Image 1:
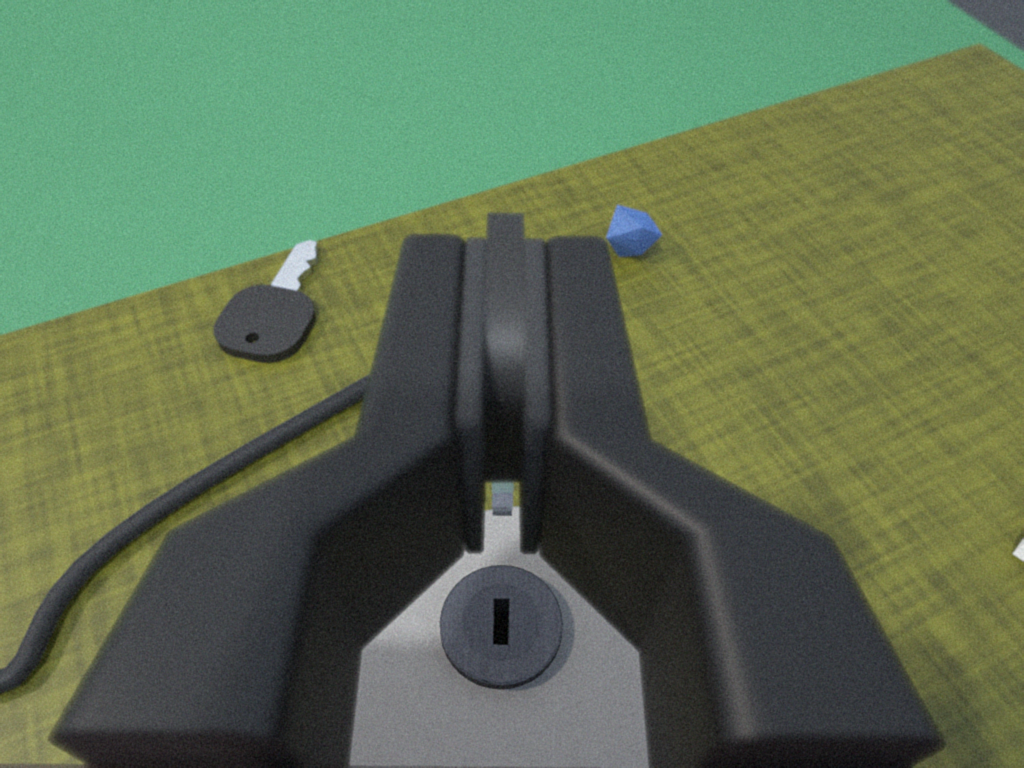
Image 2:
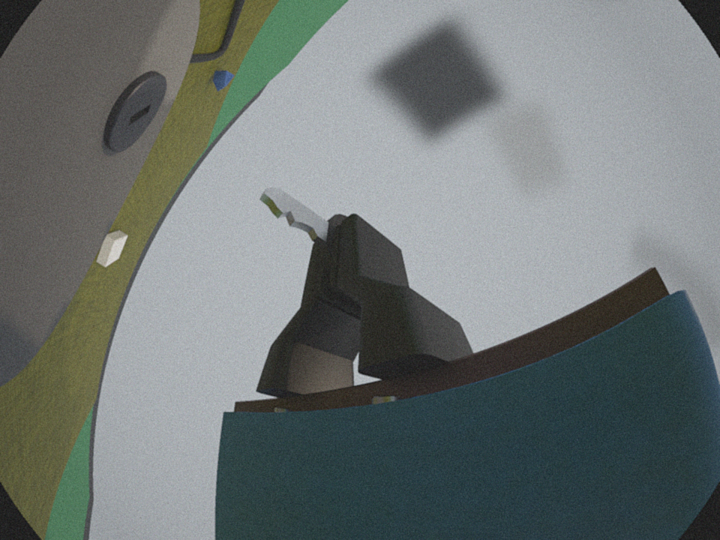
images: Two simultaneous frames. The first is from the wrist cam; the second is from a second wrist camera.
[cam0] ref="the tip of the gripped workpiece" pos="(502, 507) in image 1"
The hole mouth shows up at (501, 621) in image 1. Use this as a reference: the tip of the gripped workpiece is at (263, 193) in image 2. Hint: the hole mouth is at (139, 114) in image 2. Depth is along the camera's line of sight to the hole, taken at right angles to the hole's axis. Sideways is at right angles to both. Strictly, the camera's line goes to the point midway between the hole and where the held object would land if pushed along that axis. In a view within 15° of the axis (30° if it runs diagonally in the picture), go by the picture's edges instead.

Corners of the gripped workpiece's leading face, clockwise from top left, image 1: (493, 499), (512, 500), (512, 515), (492, 515)
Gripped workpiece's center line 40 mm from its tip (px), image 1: (504, 319)
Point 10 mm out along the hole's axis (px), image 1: (501, 599)
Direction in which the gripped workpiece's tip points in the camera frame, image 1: [-0.01, 0.62, 0.79]
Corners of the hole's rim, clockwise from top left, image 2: (130, 116), (151, 103), (148, 112), (128, 126)
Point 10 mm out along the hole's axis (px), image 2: (166, 131)
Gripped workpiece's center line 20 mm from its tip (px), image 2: (318, 230)
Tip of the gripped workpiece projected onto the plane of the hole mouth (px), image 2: (140, 114)
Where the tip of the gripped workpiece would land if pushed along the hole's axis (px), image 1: (501, 620)

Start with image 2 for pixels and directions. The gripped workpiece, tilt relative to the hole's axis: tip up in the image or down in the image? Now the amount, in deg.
0°

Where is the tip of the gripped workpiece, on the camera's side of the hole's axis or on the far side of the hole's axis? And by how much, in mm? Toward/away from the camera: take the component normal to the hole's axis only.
Far side, 0.1 mm

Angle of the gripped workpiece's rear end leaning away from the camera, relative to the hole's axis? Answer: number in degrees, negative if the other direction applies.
0

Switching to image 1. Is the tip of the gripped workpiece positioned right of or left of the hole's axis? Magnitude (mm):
0.0 mm
